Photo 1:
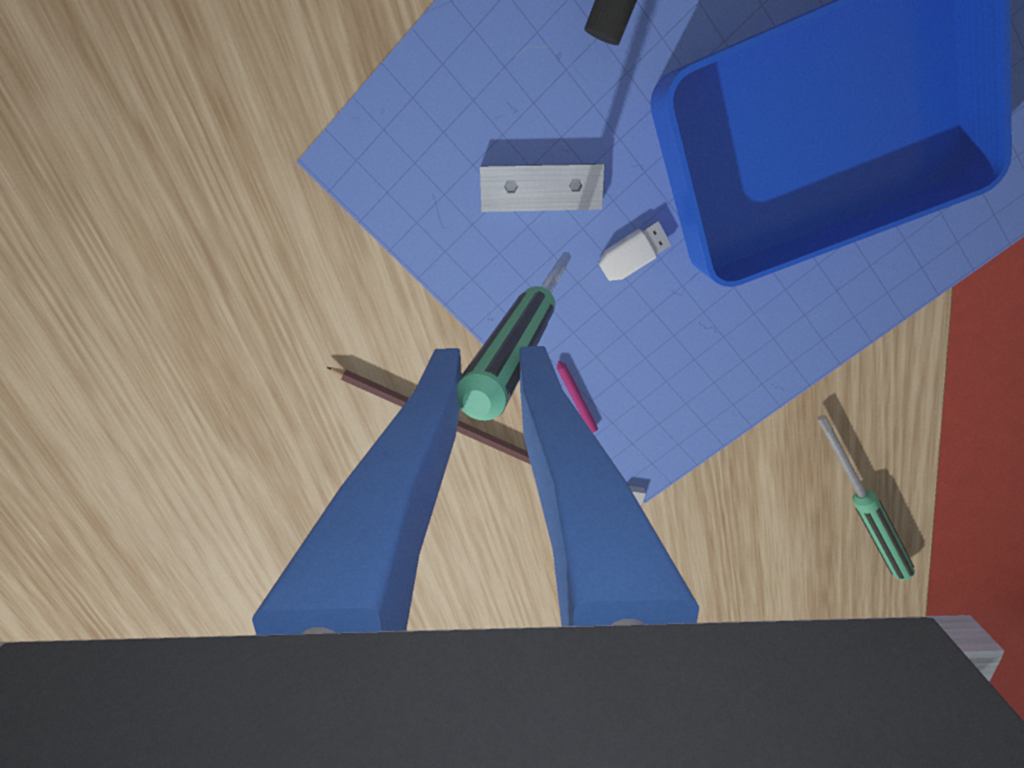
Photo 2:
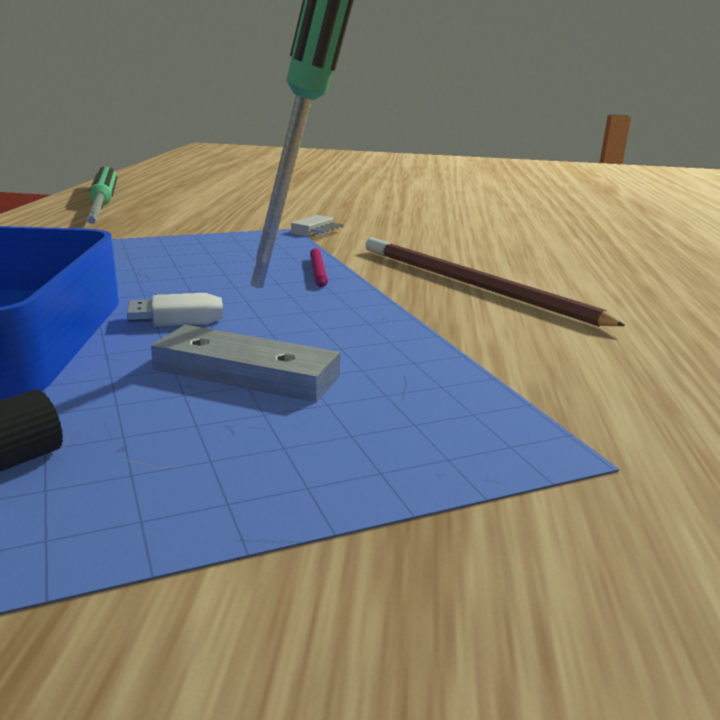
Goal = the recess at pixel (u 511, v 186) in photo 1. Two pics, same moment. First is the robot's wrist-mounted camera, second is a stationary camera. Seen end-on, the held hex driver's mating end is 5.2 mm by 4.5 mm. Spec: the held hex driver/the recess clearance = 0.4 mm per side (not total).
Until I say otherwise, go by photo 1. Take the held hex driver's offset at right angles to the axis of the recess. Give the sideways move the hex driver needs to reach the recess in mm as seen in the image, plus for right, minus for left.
-26 mm
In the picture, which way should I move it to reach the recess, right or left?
left
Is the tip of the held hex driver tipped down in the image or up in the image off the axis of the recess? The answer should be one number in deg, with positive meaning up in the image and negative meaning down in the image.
2.3
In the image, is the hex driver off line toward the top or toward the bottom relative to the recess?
Toward the bottom
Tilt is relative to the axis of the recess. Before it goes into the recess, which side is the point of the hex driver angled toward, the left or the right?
It's angled toward the right.
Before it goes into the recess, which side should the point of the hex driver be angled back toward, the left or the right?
It should be angled back toward the left.
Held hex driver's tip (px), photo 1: (566, 256)
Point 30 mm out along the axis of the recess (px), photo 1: (512, 193)
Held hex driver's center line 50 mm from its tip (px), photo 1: (547, 287)
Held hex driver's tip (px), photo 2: (256, 285)
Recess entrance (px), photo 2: (285, 357)
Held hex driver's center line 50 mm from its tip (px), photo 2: (291, 147)
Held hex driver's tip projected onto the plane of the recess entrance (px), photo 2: (257, 314)
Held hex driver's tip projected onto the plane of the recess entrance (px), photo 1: (563, 251)
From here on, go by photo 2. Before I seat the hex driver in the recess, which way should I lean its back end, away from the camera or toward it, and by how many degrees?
Away from the camera, by 4.8 degrees.
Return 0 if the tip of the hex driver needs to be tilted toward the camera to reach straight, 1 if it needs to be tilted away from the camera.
0
